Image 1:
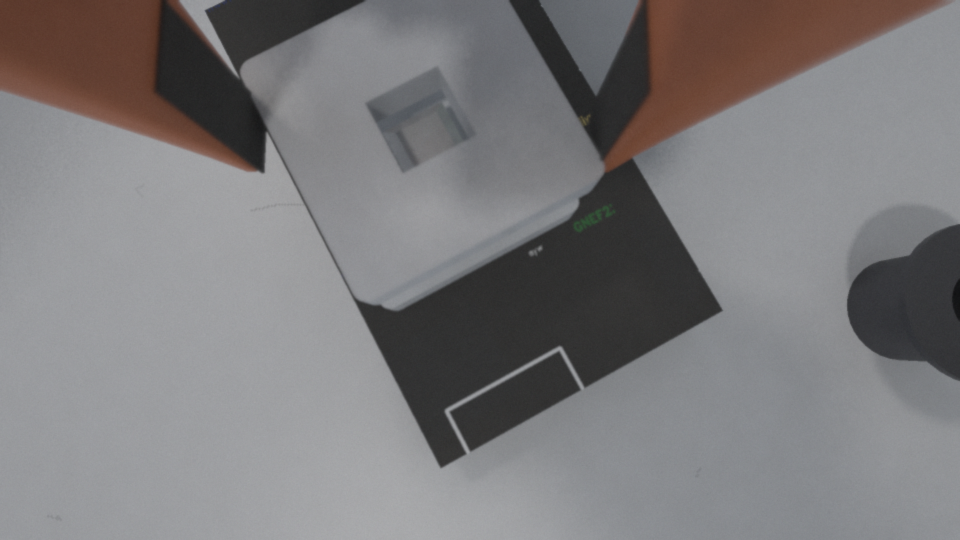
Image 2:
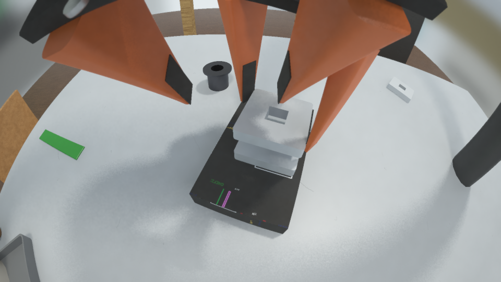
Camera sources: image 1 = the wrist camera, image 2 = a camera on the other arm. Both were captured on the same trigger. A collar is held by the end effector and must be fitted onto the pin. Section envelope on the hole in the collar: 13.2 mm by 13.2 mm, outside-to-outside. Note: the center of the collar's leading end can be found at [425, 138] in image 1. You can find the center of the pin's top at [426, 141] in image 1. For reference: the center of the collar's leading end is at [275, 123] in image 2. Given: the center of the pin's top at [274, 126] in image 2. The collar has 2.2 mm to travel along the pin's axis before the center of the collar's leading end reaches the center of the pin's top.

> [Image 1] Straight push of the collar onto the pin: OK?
Yes. It's lined up and straight, so guide it straight on.
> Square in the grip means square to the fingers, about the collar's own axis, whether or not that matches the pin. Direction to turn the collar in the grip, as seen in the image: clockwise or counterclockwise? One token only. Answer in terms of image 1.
clockwise
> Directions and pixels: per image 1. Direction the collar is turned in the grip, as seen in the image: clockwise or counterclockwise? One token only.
counterclockwise
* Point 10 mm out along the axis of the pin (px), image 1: [420, 119]
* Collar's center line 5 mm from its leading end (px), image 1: [422, 127]
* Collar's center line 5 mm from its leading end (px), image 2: [276, 118]
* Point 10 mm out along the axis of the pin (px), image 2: [276, 115]
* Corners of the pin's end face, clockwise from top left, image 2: [270, 120], [281, 123], [279, 132], [267, 128]
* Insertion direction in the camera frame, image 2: [-0.04, 0.63, 0.77]
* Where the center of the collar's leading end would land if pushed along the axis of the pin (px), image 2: [274, 126]
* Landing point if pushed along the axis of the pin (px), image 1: [426, 142]
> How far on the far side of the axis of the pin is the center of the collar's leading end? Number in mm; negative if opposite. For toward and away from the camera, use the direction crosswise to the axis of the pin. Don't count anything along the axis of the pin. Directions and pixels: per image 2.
+0.1
